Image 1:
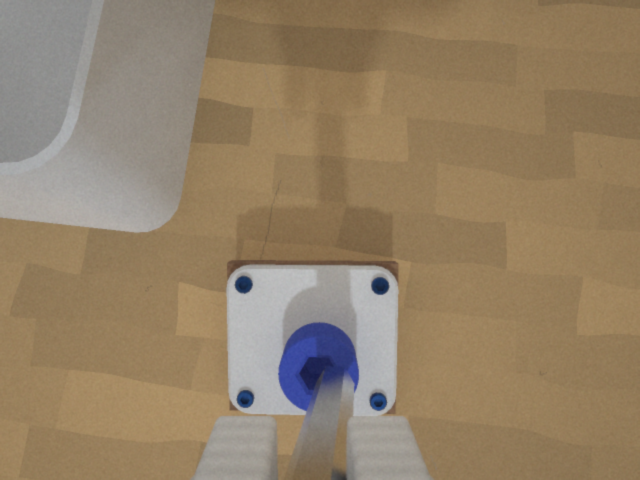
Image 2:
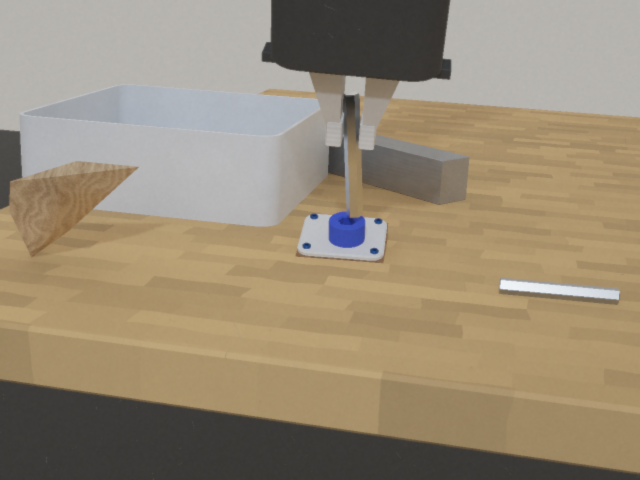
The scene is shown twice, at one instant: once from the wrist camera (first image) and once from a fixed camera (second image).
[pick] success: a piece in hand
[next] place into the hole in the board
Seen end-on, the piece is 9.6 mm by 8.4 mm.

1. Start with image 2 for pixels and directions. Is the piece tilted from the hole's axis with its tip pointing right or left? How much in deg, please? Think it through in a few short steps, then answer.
Tip at [354, 215]
50 mm back along its center line: [352, 133]
If it were straight, that would be at [357, 137]
The difference has a component of 5.8 px left
At about 1.79 px/mm, that's 5.8 / 1.79 = 3.2 mm
Its tail end leans asin(3.2 / 50) = 4° that way, so its tip points right
Answer: Right, 4 deg
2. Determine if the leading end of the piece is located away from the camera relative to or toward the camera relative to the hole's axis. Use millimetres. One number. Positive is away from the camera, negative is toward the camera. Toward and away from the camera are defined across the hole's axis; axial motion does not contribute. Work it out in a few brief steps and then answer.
Image 2: tip at [354, 215], hole at [347, 220]
Image 1: tip at [335, 382], hole at [318, 375]
Let g be the gap along the axis, d the offset away from image 2's camera, and s the offset to the right in image 2
s ≈ 4.4 mm
In image 2 it looks 2.9 mm out along the axis: 0.87 g + 0.5 d = 2.9
In image 1 it looks 1.4 mm out along the axis: 0.39 g - 0.91 d - 0.12 s = 1.4
Solving: g = 3.7 mm, d = -0.6 mm
Answer: -0.6
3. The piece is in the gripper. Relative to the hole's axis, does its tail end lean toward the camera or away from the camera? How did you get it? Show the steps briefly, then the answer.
Tip at [354, 215]
50 mm back along its center line: [352, 133]
If it were straight, that would be at [357, 137]
The difference has a component of 4.8 px away from the camera
At about 0.76 px/mm, that's 4.8 / 0.76 = 6.3 mm
Its tail end leans asin(6.3 / 50) = 7° that way, so its tip points toward the camera
Answer: Away
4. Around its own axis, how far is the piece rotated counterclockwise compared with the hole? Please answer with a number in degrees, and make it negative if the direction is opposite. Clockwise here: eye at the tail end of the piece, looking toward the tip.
0
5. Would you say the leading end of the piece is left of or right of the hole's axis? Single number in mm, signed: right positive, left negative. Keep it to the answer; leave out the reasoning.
+4.4
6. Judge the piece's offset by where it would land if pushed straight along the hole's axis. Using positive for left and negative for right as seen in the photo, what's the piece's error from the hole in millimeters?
-4.4 mm
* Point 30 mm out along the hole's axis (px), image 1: [314, 438]
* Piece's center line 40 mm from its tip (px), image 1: [321, 457]
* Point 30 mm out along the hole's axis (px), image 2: [348, 174]
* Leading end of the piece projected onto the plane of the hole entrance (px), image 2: [354, 220]
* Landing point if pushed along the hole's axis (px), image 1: [335, 376]
